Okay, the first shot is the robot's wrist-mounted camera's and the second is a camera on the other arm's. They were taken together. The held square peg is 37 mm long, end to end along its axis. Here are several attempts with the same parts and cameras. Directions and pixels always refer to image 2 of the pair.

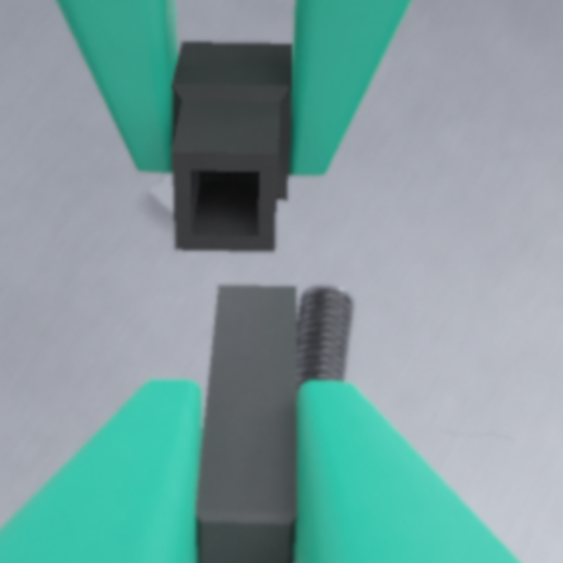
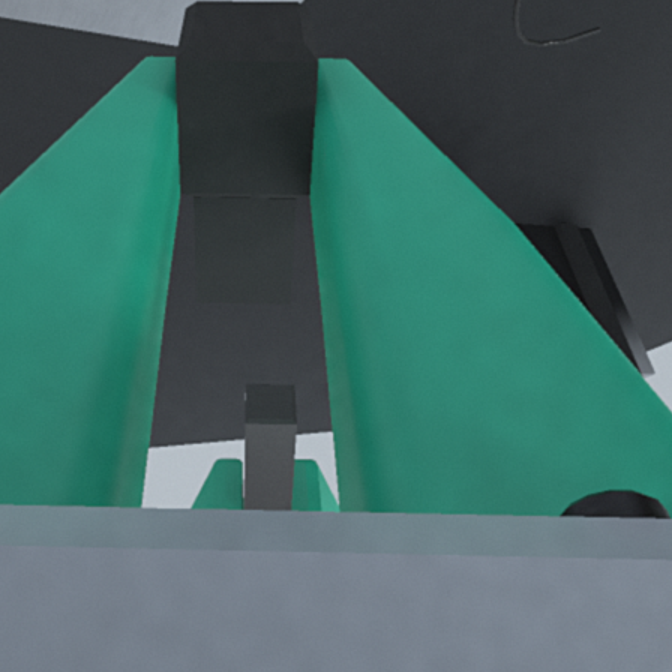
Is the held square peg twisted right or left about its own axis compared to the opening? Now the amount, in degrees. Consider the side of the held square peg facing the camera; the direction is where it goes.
0.0°

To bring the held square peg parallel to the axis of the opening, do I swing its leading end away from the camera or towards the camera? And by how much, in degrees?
0.0°

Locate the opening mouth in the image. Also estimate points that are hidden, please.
[243, 272]

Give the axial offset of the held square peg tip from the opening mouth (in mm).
26.2

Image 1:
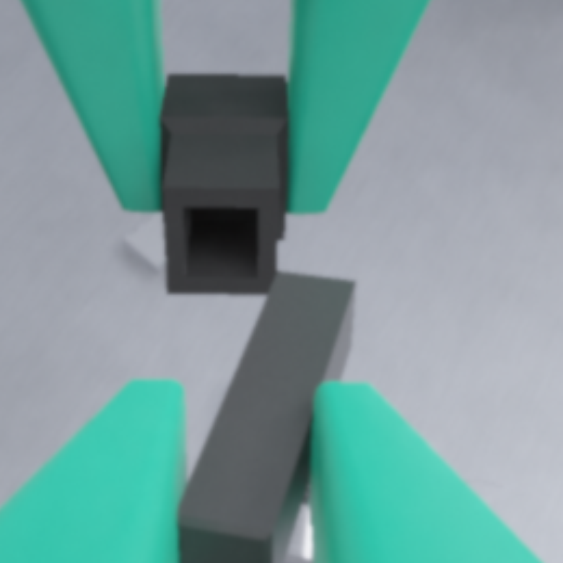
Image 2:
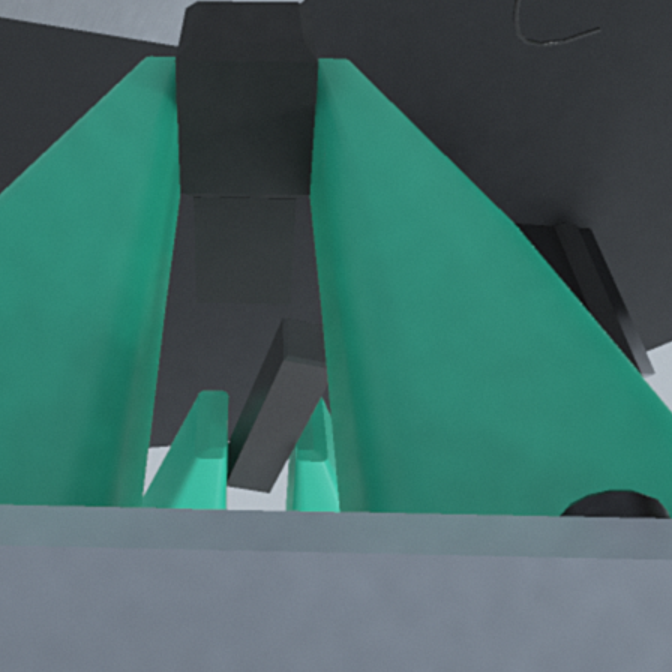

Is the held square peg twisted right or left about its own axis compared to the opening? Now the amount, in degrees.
0.0°

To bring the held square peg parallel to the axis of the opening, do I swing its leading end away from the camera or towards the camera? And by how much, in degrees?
6.1° away

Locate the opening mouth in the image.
[243, 272]

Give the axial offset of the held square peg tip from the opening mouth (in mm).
13.5

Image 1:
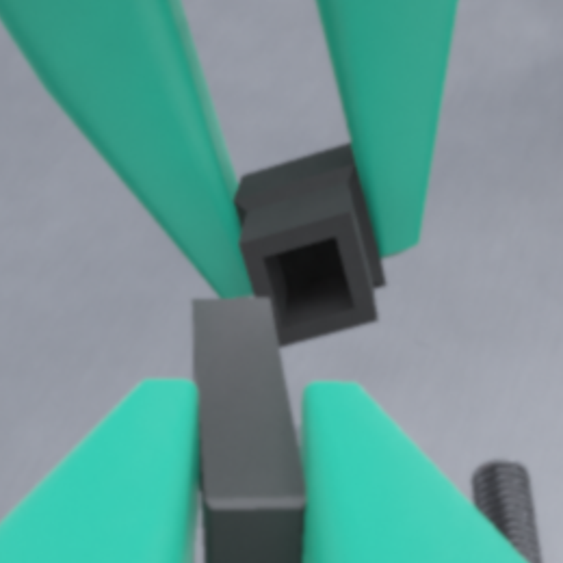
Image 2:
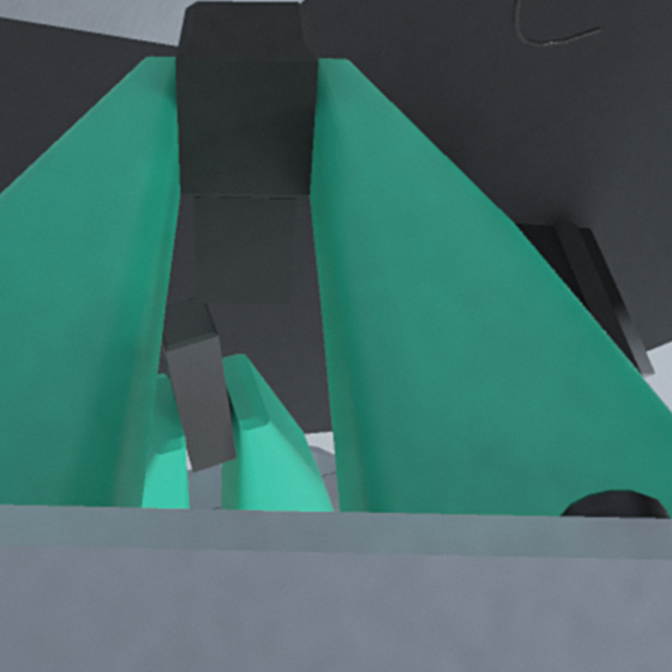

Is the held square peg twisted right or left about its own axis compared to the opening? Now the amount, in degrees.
18.0° right

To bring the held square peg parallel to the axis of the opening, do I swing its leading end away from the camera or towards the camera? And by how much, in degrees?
10.3° away

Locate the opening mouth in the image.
[243, 272]

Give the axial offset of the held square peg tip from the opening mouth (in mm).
9.3

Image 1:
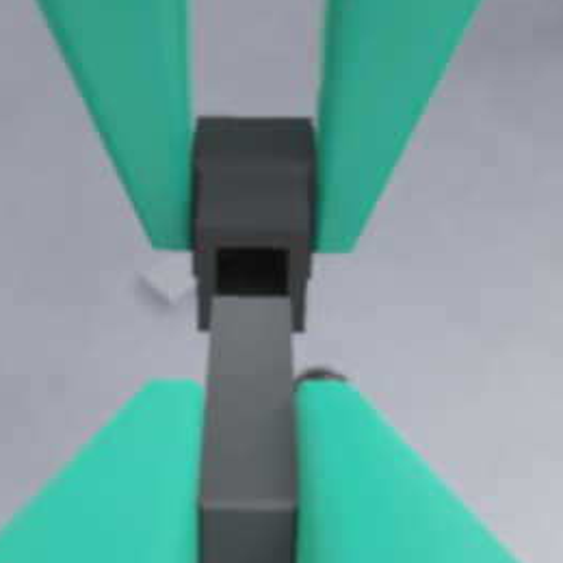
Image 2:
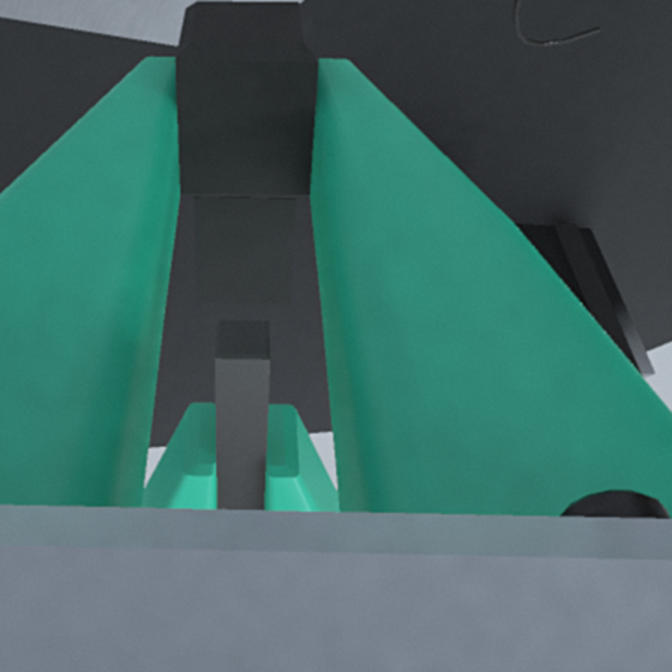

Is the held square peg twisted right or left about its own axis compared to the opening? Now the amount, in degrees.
0.0°

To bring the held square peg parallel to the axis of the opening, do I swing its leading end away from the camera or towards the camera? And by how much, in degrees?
0.0°

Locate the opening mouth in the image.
[243, 272]

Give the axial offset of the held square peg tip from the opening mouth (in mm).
12.1
